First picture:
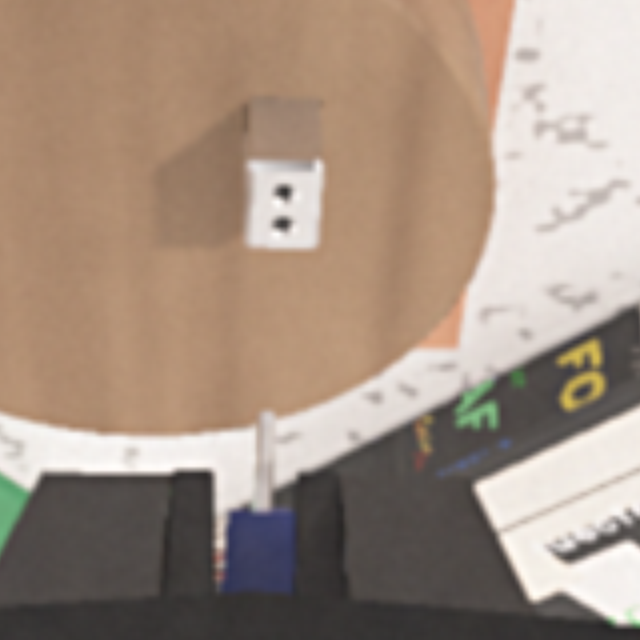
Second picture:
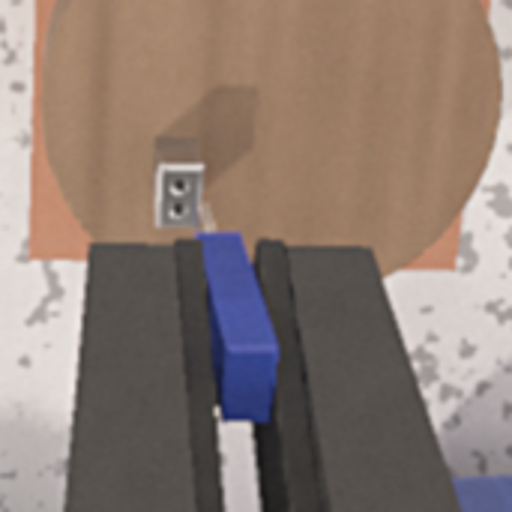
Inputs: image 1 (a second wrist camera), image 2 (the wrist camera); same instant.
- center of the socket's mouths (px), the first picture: (282, 210)
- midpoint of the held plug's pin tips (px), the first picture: (266, 431)
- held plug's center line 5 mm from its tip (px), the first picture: (262, 507)
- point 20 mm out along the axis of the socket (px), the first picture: (283, 491)
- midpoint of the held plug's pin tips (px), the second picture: (203, 220)
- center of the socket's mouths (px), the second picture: (179, 198)
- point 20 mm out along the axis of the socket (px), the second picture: (199, 325)
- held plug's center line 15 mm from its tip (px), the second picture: (231, 320)
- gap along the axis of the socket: 0.012 m
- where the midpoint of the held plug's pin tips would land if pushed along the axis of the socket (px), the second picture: (190, 151)
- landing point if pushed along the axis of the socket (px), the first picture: (267, 270)
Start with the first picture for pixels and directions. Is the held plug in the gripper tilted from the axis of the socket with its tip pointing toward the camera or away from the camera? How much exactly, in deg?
2° toward
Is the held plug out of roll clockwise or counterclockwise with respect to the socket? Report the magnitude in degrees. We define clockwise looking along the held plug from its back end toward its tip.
1° counterclockwise
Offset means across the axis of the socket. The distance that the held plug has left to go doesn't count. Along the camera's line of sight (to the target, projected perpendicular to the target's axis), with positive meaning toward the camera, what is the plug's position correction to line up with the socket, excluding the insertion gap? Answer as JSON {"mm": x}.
{"mm": 5}
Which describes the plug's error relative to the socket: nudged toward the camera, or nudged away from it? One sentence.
It's nudged away from the camera.
